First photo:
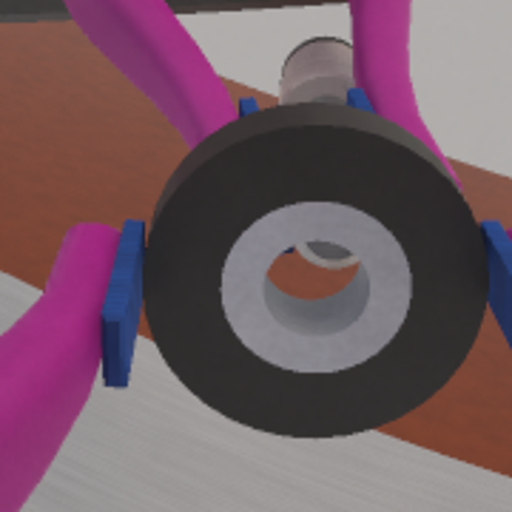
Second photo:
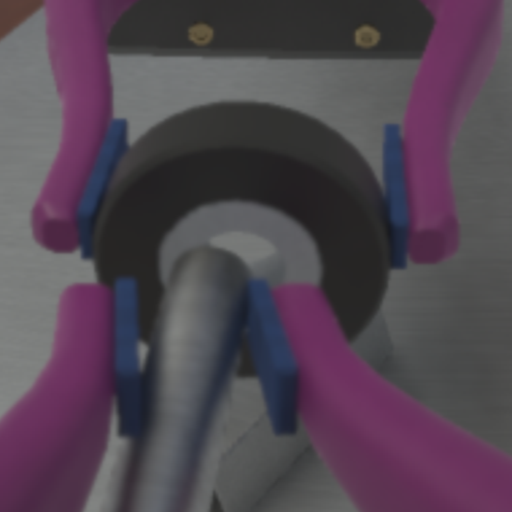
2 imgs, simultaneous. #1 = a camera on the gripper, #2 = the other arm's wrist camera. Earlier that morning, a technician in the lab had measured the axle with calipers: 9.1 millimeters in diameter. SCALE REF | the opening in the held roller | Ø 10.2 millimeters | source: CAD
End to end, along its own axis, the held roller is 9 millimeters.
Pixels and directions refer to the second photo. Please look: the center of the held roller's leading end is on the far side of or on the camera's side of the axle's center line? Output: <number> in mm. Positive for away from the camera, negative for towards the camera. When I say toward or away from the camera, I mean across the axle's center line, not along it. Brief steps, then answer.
The second photo: leading end at (239, 269), axle at (214, 271)
The first photo: leading end at (311, 255), axle at (333, 231)
Let g be the gap along the axis, d the offset away from the second photo's camera, and s the offset to the right in the second photo
s ≈ 2.7 mm
In the second photo it looks 0.8 mm out along the axis: 0.64 g - 0.77 d + 0.01 s = 0.8
In the first photo it looks 2.3 mm out along the axis: 0.28 g + 0.95 d + 0.13 s = 2.3
Solving: g = 2.7 mm, d = 1.3 mm
Answer: +1.3
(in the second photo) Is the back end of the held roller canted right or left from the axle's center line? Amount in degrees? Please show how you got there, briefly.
Leading end at (239, 269)
10 mm back along its center line: (245, 222)
If it were straight, that would be at (250, 218)
The difference has a component of 3.6 px left
At about 8.47 px/mm, that's 3.6 / 8.47 = 0.4 mm
Its back end leans asin(0.4 / 10) = 2° that way, so its leading end points right
Answer: 2 degrees left
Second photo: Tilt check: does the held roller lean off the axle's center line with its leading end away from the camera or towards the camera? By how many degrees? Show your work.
Leading end at (239, 269)
10 mm back along its center line: (245, 222)
If it were straight, that would be at (250, 218)
The difference has a component of 5.3 px away from the camera
At about 6.65 px/mm, that's 5.3 / 6.65 = 0.8 mm
Its back end leans asin(0.8 / 10) = 5° that way, so its leading end points towards the camera
Answer: 5 degrees towards
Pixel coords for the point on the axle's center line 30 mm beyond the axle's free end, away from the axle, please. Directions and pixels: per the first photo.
(339, 330)
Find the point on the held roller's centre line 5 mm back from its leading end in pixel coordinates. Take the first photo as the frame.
(313, 272)
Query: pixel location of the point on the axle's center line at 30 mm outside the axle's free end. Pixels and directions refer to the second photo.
(248, 129)
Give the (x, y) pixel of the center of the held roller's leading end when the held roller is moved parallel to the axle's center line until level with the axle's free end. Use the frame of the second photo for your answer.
(236, 285)
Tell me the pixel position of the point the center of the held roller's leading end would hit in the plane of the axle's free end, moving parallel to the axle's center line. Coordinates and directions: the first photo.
(311, 247)
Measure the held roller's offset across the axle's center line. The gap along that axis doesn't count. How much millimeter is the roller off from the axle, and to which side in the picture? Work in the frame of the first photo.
2.4 mm to the left
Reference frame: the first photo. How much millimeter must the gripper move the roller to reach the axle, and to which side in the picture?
2.4 mm to the right
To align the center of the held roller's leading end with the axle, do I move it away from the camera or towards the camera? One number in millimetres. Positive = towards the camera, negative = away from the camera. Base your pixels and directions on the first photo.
+1.7
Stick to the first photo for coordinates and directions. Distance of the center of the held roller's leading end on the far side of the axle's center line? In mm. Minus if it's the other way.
+1.7
